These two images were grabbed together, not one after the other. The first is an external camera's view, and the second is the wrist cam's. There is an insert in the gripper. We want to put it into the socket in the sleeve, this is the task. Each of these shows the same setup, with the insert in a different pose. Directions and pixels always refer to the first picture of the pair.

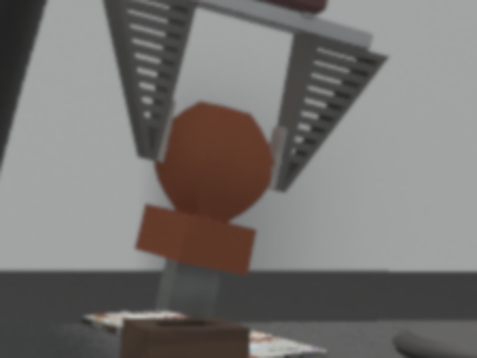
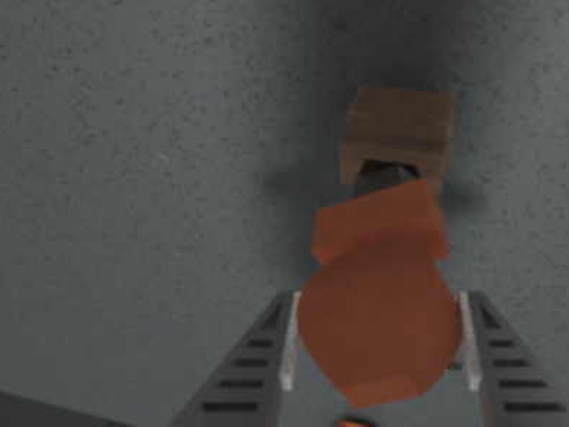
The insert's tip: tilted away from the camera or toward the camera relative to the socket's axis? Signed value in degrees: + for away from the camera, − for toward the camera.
-6

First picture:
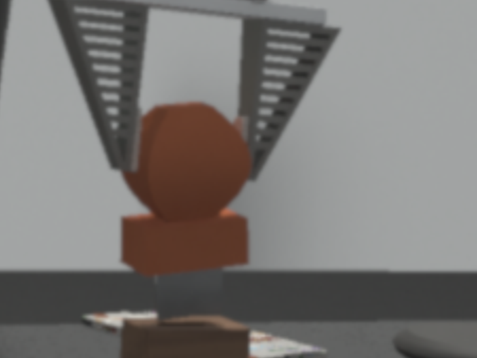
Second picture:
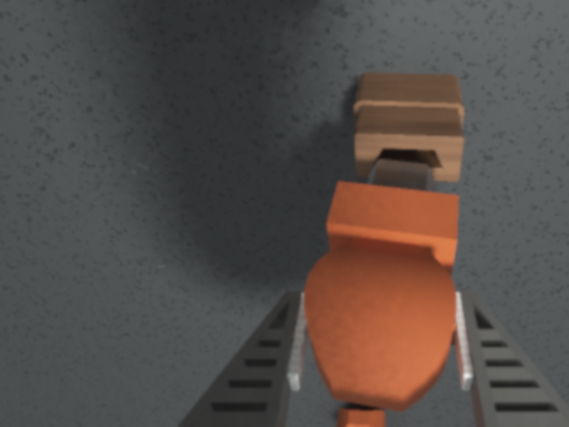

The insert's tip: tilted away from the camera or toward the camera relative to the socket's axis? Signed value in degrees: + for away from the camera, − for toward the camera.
+7

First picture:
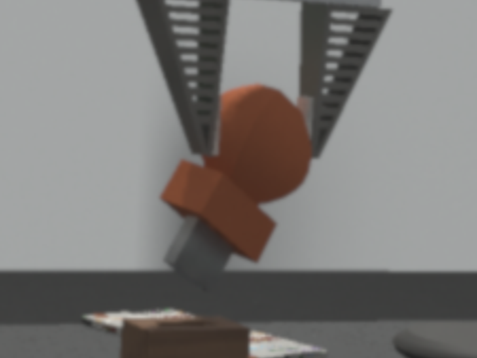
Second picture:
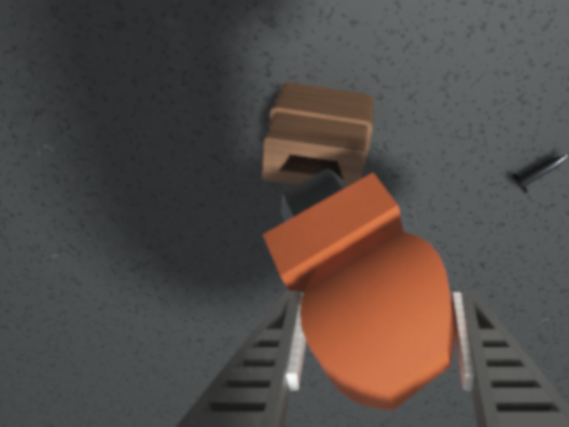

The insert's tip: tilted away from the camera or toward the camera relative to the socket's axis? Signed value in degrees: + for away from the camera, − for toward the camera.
-18

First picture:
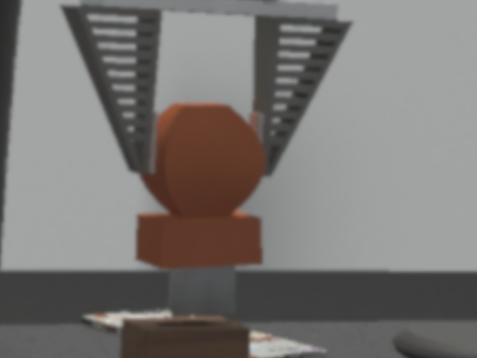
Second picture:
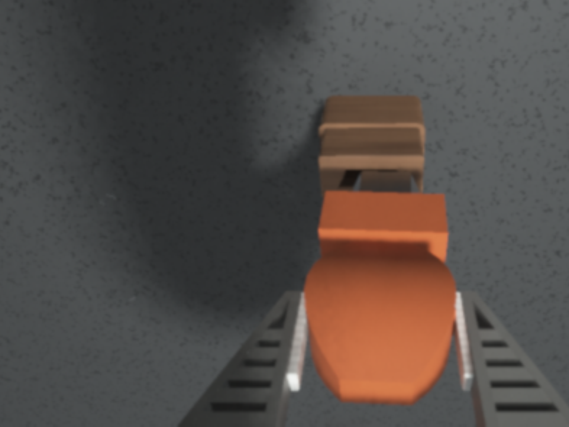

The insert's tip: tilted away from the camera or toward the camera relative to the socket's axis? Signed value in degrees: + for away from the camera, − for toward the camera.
+1

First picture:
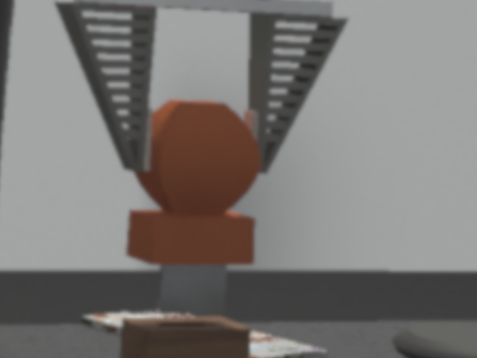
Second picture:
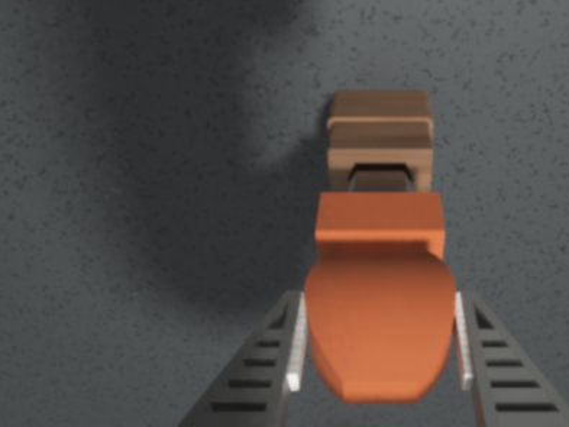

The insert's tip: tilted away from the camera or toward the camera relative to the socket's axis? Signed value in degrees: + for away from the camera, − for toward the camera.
0
